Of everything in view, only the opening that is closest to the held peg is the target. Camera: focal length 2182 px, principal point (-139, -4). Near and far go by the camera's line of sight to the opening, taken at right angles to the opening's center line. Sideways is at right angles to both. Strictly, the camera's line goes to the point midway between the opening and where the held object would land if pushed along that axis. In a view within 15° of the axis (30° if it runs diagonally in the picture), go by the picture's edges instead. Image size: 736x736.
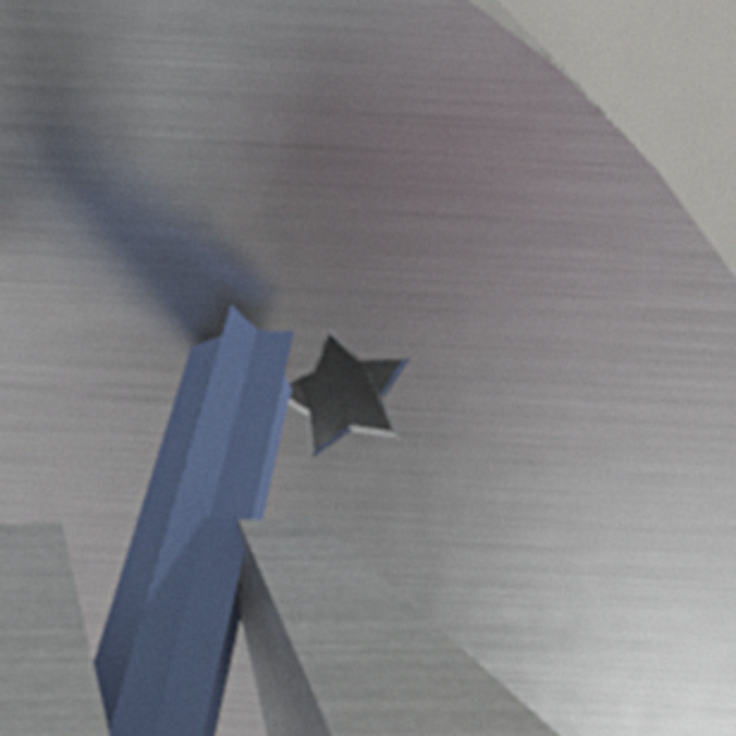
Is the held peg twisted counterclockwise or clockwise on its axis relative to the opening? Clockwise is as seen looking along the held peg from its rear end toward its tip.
Counterclockwise
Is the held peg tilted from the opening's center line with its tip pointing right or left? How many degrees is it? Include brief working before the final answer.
Tip at (247, 353)
30 mm back along its center line: (184, 594)
If it were straight, that would be at (329, 578)
The difference has a component of 141.5 px left
At about 16.32 px/mm, that's 141.5 / 16.32 = 8.7 mm
Its rear end leans asin(8.7 / 30) = 17° that way, so its tip points right
Answer: 17° right
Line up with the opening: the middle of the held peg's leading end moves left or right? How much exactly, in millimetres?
5.5 mm right
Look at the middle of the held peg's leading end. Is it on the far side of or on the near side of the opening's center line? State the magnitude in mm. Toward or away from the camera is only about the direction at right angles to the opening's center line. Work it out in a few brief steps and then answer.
Tip at (247, 353), opening at (343, 394)
Gap along the axis ≈ 2.2 mm
Pushed straight in, it lands at (242, 340)
Its miss has a component of 86.7 px to the near side
Scale that way ≈ 11.91 px/mm
Offset = 86.7 / 11.91 = 7.3 mm
Answer: 7.3 mm to the near side
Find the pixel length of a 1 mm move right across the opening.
13.4
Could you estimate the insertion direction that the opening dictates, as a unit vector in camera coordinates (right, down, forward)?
[0.00, -0.30, 0.95]
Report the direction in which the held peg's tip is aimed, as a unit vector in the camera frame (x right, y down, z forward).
[0.29, -0.35, 0.89]
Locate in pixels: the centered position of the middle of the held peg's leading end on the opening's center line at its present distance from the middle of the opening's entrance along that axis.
(349, 408)
